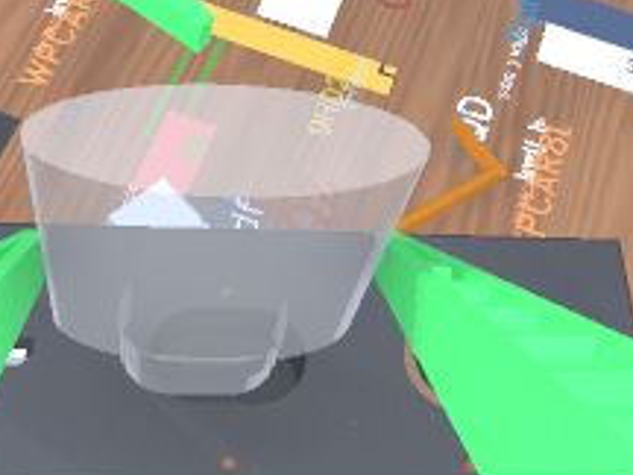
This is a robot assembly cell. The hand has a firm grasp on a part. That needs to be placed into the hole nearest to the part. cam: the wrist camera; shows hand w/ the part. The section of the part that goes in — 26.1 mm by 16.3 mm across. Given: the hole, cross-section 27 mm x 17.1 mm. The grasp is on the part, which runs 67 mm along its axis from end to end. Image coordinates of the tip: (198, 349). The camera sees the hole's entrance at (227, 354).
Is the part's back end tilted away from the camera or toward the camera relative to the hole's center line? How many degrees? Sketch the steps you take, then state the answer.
Tip at (198, 349)
50 mm back along its center line: (218, 209)
If it were straight, that would be at (218, 209)
The difference has a component of 0.0 px away from the camera
At about 6.96 px/mm, that's 0.0 / 6.96 = 0.0 mm
Its back end leans asin(0.0 / 50) = 0° that way
So: 0°
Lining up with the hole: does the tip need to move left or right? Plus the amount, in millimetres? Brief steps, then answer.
Tip at (198, 349), hole at (227, 354)
Gap along the axis ≈ 2.3 mm
Pushed straight in, it lands at (197, 354)
Its miss has a component of 29.6 px left
Scale that way ≈ 5.88 px/mm
Offset = 29.6 / 5.88 = 5.0 mm
So: right, 5.0 mm
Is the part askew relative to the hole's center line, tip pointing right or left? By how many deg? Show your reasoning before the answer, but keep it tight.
Tip at (198, 349)
50 mm back along its center line: (218, 209)
If it were straight, that would be at (218, 209)
The difference has a component of 0.0 px right
At about 7.92 px/mm, that's 0.0 / 7.92 = 0.0 mm
Its back end leans asin(0.0 / 50) = 0° that way
So: 0°
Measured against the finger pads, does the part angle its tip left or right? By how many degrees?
left, 3°
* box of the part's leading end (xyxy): [125, 306, 270, 394]
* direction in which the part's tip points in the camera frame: [-0.08, 0.48, 0.87]
